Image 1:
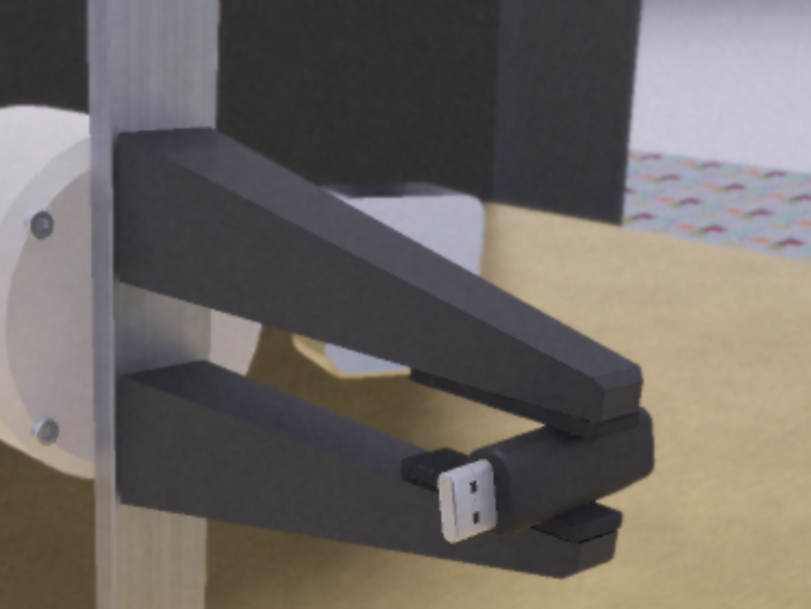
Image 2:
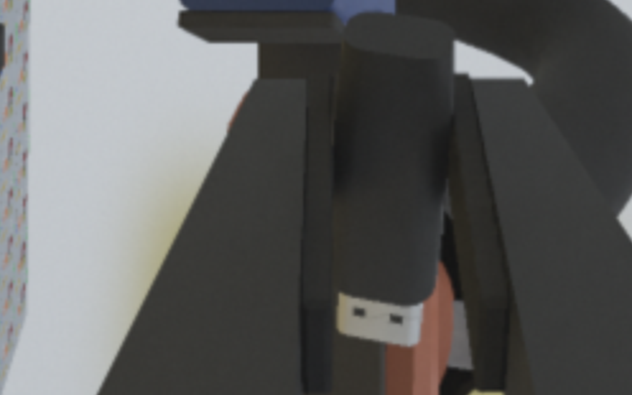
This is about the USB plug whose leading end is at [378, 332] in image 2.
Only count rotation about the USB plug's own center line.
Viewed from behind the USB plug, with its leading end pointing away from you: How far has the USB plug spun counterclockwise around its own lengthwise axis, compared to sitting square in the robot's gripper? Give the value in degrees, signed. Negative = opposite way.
-12
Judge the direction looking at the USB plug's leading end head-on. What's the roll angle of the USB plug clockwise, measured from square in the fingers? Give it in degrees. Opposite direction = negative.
-12
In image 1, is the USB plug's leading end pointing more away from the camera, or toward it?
Toward
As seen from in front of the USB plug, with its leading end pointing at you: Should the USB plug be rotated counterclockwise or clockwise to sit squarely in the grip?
Clockwise
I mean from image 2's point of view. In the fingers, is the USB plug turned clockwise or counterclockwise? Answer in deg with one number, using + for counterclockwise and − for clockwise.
-12
